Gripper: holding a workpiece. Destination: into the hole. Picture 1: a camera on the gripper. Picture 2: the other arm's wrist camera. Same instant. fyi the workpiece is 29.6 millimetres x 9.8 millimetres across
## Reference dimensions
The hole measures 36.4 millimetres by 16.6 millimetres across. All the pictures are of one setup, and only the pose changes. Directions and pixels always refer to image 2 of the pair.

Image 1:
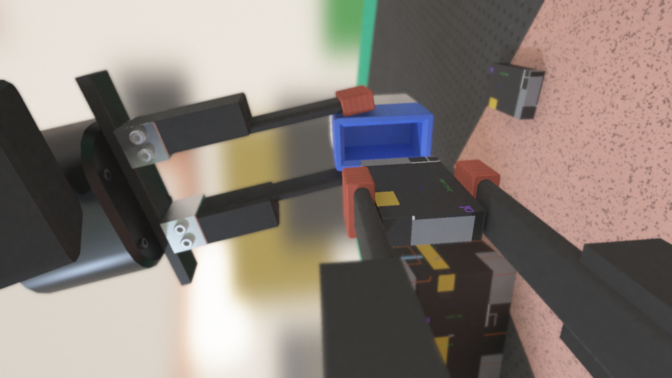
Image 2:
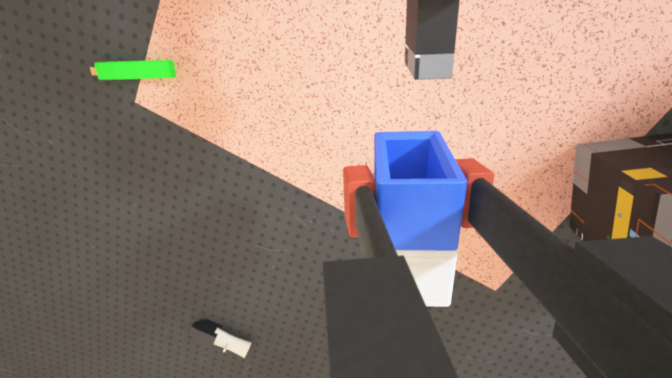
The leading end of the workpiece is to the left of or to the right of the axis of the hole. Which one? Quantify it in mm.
right, 2 mm
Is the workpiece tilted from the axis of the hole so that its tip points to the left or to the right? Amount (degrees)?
0 degrees
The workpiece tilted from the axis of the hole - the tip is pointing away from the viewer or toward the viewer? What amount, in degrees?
0 degrees
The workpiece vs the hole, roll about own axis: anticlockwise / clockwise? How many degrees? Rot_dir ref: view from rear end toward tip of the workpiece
0 degrees
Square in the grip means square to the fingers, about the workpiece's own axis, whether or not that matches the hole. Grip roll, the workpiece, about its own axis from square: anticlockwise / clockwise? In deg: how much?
0 degrees
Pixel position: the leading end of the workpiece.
[425, 70]
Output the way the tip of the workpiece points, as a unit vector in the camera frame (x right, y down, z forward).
[0.05, 0.89, 0.46]
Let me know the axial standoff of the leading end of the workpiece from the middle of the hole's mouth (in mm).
26 mm

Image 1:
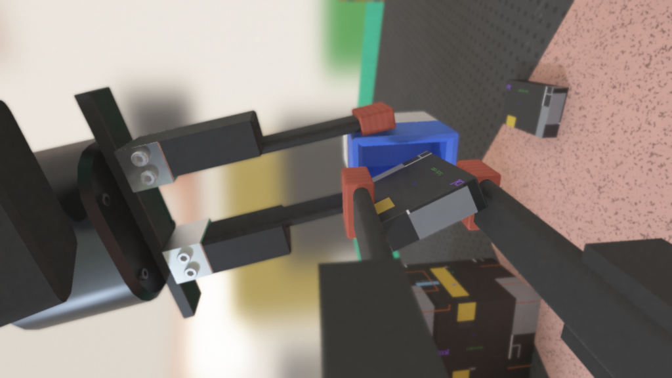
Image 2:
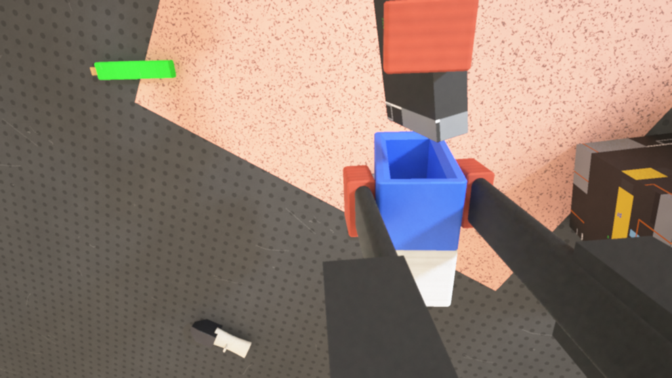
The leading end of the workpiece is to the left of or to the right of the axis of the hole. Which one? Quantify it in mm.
right, 3 mm
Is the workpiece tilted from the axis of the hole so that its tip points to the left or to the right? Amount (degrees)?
right, 7 degrees
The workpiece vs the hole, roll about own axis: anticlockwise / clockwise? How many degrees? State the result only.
anticlockwise, 24 degrees
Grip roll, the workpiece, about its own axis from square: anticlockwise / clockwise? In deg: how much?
anticlockwise, 24 degrees
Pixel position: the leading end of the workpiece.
[423, 125]
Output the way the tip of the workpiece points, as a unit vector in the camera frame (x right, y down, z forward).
[0.18, 0.87, 0.45]
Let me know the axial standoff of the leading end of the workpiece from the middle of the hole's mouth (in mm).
11 mm

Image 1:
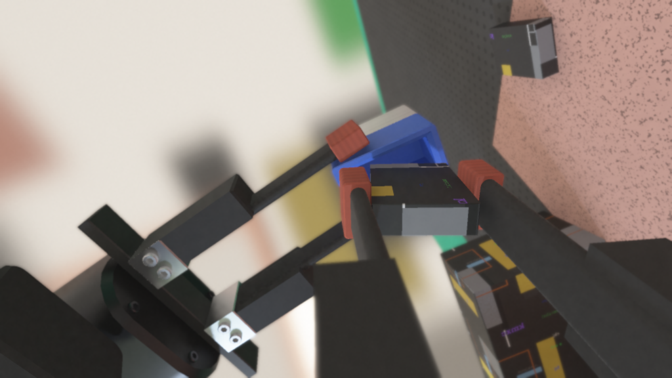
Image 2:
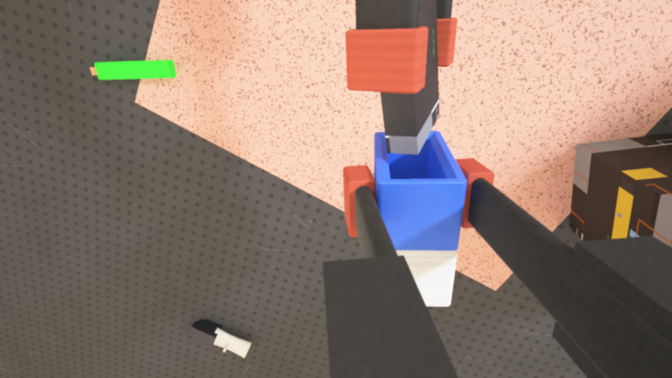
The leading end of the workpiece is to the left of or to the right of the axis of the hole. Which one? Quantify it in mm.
0 mm
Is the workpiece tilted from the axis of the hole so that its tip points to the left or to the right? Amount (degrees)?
right, 6 degrees
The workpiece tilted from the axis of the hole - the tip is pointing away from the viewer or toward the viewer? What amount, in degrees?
away, 7 degrees
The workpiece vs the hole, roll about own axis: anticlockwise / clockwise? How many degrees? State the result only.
clockwise, 22 degrees
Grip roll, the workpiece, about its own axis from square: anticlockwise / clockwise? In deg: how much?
0 degrees
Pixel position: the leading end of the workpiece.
[415, 133]
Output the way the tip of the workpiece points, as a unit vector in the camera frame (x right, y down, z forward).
[0.18, 0.83, 0.53]
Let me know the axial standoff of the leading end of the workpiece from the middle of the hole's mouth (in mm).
5 mm

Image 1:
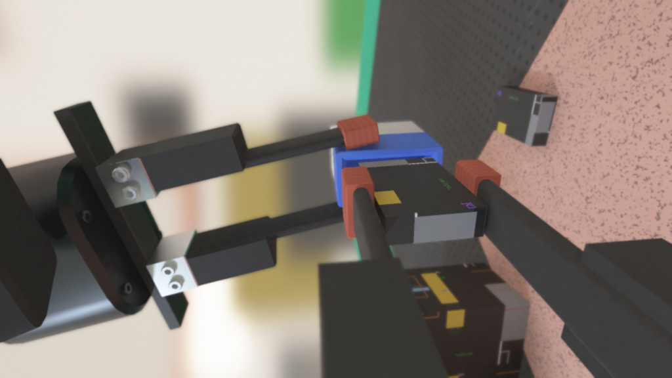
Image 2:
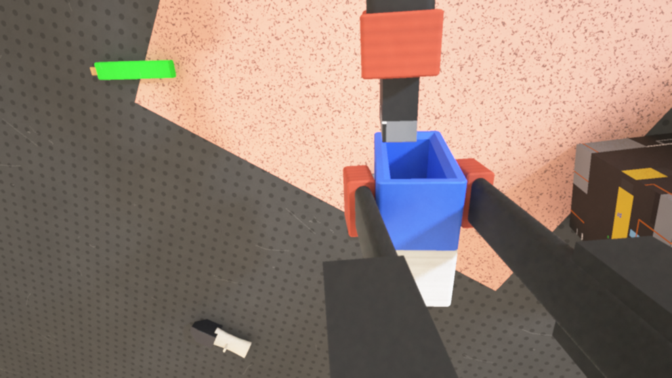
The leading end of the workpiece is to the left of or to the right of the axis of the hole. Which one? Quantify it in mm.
left, 6 mm
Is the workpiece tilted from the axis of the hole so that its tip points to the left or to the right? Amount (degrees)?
0 degrees
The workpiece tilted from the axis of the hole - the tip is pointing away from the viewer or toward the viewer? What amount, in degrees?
toward, 2 degrees
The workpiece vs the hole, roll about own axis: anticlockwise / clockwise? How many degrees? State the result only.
0 degrees
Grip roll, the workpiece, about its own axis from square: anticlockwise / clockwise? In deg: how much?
0 degrees
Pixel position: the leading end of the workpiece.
[395, 128]
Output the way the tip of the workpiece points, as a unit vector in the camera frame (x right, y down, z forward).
[0.05, 0.90, 0.43]
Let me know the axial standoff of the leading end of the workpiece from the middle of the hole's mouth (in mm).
8 mm
